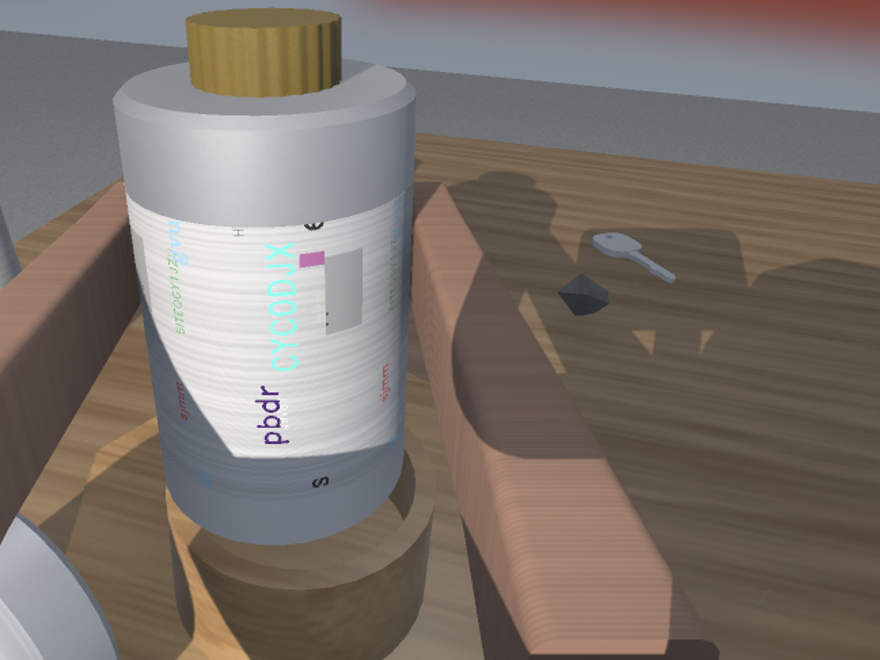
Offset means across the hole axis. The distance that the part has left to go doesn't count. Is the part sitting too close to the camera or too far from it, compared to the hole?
Too close
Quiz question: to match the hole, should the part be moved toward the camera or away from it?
Away from it
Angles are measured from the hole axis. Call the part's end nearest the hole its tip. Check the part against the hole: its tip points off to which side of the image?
Right
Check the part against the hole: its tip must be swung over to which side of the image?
Left
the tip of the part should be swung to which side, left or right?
left
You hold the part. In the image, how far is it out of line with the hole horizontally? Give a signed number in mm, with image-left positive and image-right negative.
+4 mm
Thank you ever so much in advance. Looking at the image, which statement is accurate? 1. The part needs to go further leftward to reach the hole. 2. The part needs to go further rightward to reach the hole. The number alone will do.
2
